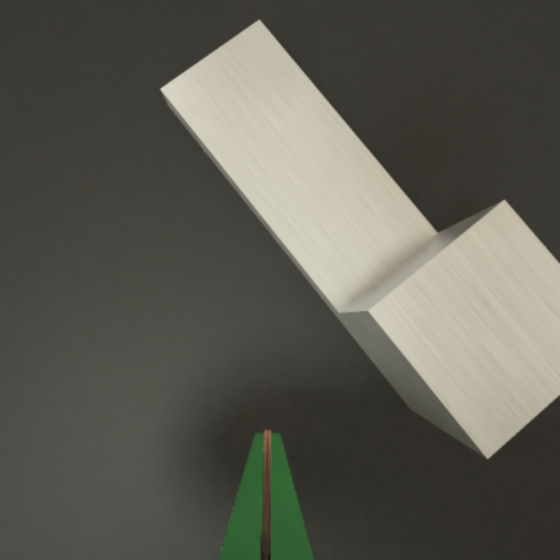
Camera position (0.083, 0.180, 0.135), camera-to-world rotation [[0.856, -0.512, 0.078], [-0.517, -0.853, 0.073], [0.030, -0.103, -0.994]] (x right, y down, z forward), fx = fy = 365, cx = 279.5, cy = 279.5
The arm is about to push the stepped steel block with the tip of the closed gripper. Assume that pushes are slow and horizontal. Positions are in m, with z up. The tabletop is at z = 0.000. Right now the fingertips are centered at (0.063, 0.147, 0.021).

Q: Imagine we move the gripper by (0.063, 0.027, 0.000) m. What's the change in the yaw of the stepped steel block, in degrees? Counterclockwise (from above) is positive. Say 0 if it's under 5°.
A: 0

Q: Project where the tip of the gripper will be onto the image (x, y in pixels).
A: (394, 262)

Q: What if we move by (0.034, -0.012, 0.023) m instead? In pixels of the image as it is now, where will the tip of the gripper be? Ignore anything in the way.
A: (415, 448)

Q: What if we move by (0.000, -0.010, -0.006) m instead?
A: (283, 467)
